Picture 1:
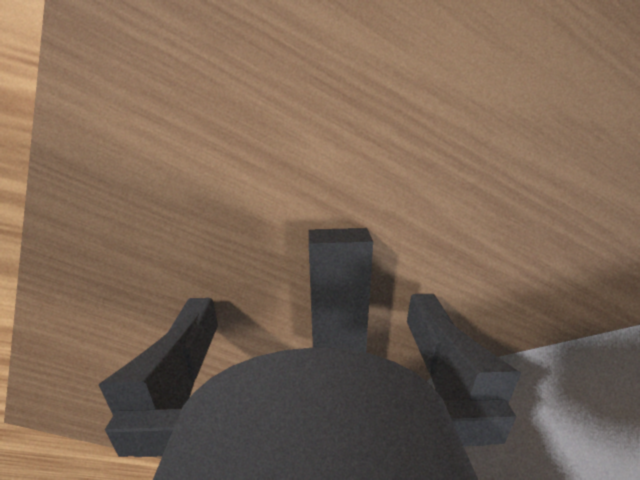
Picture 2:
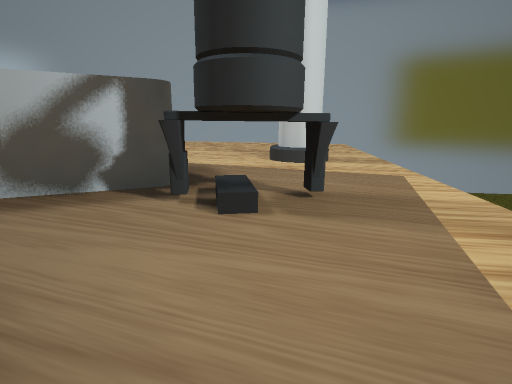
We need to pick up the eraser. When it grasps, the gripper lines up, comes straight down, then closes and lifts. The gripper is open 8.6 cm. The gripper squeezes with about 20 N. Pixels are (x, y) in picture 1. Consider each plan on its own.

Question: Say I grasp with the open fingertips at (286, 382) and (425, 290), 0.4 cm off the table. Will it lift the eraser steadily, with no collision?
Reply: No

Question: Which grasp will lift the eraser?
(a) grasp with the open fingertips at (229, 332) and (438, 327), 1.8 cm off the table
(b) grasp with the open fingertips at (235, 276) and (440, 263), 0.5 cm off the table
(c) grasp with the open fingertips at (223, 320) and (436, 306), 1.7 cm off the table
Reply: (b)

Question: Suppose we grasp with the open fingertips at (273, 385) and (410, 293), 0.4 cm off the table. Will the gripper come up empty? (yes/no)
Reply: yes
